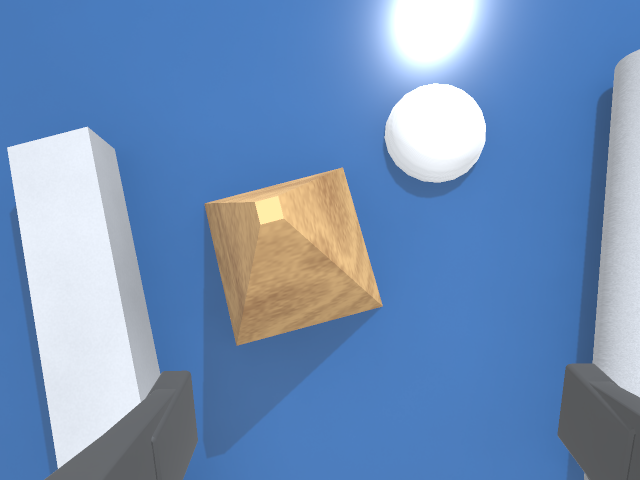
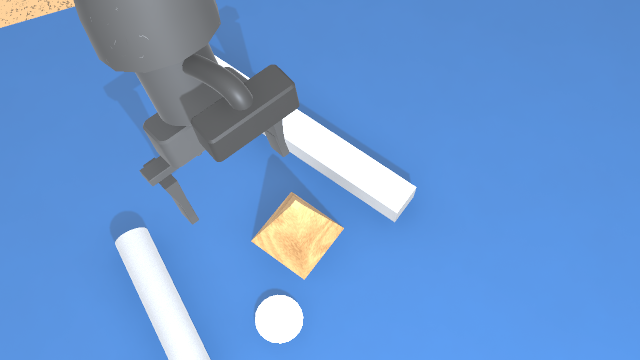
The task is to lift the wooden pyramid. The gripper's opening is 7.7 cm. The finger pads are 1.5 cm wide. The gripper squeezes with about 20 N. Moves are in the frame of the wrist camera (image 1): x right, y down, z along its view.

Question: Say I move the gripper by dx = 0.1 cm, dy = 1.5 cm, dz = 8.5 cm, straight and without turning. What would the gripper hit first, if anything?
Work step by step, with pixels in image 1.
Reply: Path of the gripper's tip: [376, 403] to [354, 367]
Height above the table: 6.4 cm to -2.3 cm
After 6.1 cm, a finger hits the table at [473, 393].
Answer: The table
